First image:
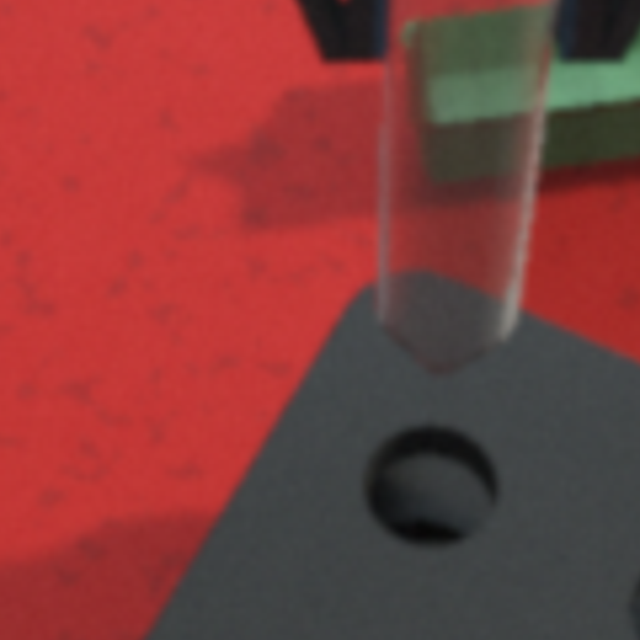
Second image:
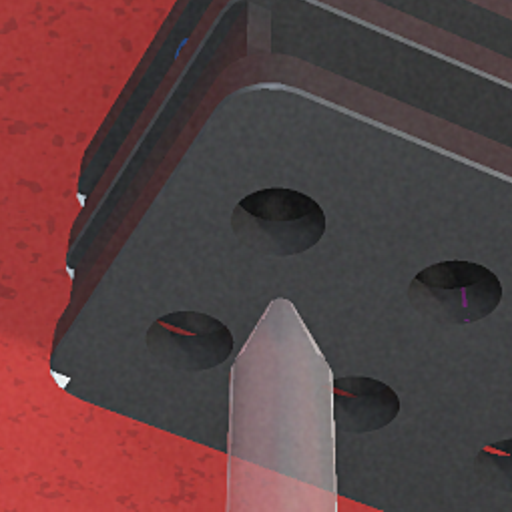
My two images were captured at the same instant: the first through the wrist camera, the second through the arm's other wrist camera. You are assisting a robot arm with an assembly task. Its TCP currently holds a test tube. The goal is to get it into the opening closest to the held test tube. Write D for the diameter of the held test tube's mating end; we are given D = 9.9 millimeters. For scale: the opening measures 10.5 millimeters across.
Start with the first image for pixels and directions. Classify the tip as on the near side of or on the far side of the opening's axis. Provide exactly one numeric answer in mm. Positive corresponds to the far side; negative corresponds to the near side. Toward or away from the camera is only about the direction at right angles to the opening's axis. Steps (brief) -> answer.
The first image: tip at [441, 362], opening at [430, 485]
The second image: tip at [281, 306], opening at [278, 222]
Let g be the gap along the axis, d the offset away from the first image's camera, and s the offset to the right in the first image
s ≈ 0.0 mm
In the first image it looks 8.9 mm out along the axis: 0.44 g + 0.9 d = 8.9
In the second image it looks 8.4 mm out along the axis: 0.7 g - 0.71 d + 0.07 s = 8.4
Solving: g = 14.7 mm, d = 2.7 mm
Answer: 2.7
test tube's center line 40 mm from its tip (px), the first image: [470, 34]
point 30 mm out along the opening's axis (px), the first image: [447, 288]
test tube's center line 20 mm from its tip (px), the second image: [281, 474]
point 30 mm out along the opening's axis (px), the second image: [278, 449]
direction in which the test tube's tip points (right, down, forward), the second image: [0.09, -0.56, 0.82]
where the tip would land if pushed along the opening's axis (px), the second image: [280, 204]
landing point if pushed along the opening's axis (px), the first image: [433, 453]
